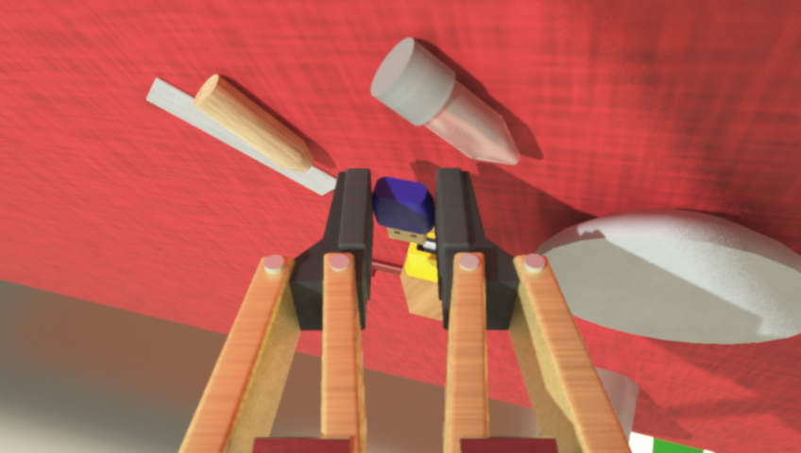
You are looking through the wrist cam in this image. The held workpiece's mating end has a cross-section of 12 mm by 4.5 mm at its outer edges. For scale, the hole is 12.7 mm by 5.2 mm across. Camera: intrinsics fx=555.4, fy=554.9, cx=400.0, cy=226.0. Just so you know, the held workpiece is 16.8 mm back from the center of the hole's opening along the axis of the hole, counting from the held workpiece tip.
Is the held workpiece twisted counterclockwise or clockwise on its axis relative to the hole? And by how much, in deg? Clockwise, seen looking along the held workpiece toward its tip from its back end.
0 degrees

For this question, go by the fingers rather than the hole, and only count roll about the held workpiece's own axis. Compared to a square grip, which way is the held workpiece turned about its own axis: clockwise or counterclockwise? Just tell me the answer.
clockwise

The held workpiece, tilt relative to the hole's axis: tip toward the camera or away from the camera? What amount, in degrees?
0 degrees

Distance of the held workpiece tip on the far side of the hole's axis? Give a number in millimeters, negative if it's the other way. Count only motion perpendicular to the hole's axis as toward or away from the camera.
-2.1

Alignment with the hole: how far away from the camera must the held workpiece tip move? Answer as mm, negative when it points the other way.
2.1

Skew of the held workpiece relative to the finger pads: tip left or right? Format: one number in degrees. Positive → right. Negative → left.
5
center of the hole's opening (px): [435, 246]
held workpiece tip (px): [408, 235]
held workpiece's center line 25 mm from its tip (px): [401, 198]
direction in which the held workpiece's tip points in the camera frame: [0.09, 0.43, 0.90]
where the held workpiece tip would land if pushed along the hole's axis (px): [412, 255]
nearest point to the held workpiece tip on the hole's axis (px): [434, 226]
